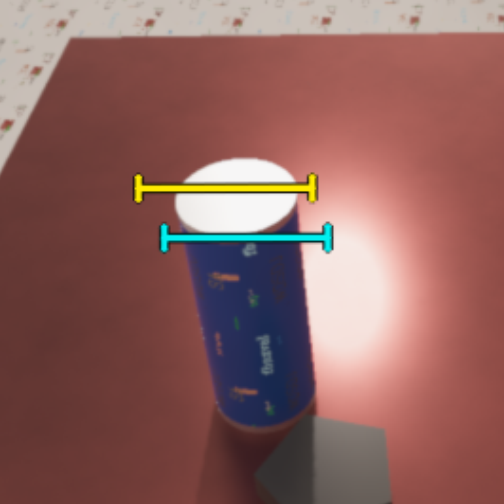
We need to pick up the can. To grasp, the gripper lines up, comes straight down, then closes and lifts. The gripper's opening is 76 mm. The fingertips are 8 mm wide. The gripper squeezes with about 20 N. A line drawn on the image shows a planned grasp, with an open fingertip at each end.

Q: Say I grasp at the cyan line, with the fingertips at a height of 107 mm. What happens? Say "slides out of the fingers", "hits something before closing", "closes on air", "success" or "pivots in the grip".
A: success
